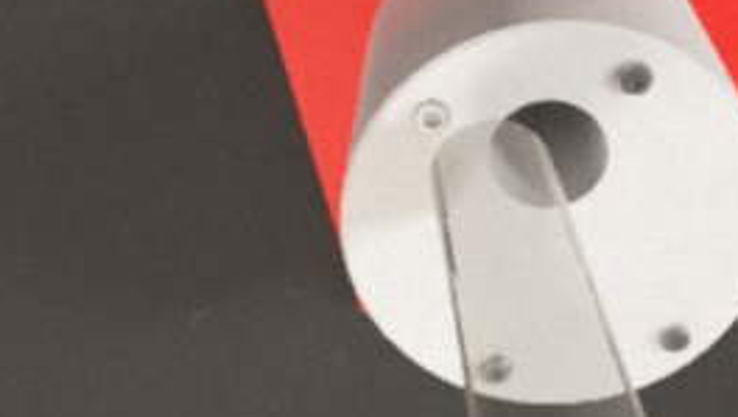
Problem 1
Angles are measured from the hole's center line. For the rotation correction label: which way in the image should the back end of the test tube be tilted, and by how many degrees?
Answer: Left, 5°

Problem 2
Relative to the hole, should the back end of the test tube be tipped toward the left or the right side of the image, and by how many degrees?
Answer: Toward the left side, 5 degrees

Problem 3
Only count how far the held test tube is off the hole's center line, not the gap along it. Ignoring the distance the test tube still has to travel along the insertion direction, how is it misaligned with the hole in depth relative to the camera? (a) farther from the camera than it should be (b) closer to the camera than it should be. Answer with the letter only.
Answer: b

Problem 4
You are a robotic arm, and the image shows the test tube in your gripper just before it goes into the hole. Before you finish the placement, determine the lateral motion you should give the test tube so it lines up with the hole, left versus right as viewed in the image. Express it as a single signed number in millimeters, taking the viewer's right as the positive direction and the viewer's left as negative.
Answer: +10.4 mm
